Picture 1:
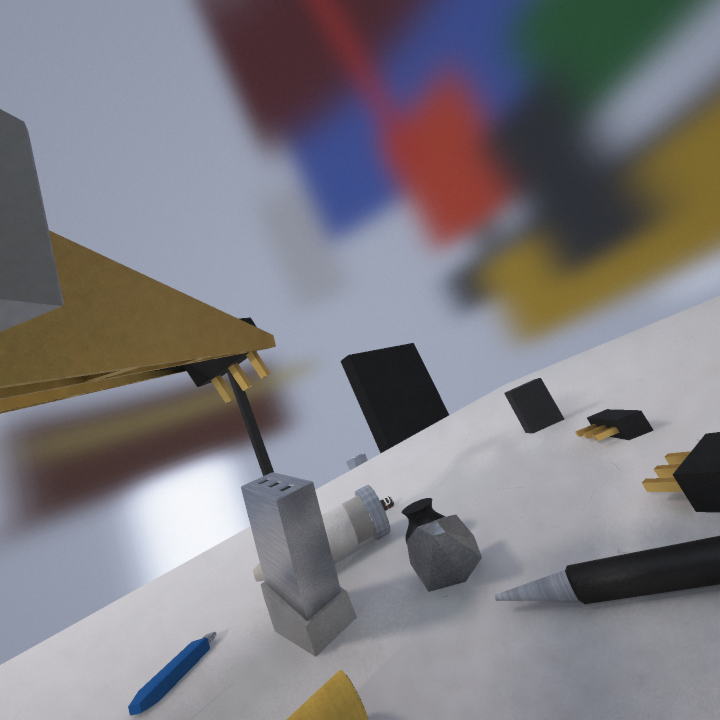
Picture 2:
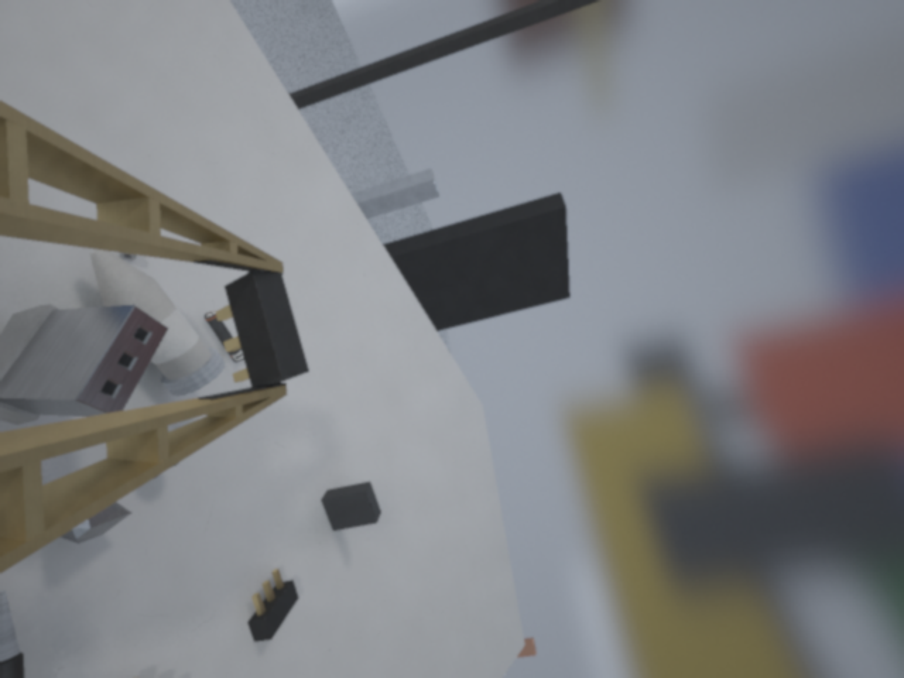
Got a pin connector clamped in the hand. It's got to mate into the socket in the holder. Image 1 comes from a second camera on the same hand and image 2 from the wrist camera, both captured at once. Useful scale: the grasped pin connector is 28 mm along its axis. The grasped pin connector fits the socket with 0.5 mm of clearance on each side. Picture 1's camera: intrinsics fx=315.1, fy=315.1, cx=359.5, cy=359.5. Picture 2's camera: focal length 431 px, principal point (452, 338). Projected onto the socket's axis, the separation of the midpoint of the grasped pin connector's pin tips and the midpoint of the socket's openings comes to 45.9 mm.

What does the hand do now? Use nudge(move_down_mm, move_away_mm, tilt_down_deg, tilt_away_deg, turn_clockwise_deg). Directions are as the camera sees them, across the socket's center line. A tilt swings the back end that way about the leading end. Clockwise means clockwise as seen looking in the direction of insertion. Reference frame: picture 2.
nudge(4.6, -4.2, 16, 9, 33)
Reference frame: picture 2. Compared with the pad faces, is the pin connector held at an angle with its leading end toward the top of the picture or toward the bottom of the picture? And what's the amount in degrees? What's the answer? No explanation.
17 degrees down
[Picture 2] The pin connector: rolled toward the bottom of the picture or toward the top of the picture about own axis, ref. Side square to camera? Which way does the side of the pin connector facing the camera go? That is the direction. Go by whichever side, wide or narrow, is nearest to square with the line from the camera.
Up
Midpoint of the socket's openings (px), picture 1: (274, 483)
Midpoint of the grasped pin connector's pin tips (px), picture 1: (247, 388)
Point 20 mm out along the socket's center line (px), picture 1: (263, 441)
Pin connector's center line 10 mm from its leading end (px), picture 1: (236, 371)
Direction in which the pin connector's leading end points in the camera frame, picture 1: [0.54, 0.84, 0.03]
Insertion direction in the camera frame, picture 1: [0.25, 0.97, -0.02]
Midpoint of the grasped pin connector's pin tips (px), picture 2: (229, 346)
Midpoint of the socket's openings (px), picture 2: (127, 360)
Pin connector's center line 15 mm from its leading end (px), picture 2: (256, 334)
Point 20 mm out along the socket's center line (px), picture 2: (165, 359)
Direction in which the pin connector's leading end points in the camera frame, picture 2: [-0.86, 0.30, 0.42]
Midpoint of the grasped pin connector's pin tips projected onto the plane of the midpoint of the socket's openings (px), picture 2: (138, 348)
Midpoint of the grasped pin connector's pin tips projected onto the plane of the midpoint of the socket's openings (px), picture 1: (271, 481)
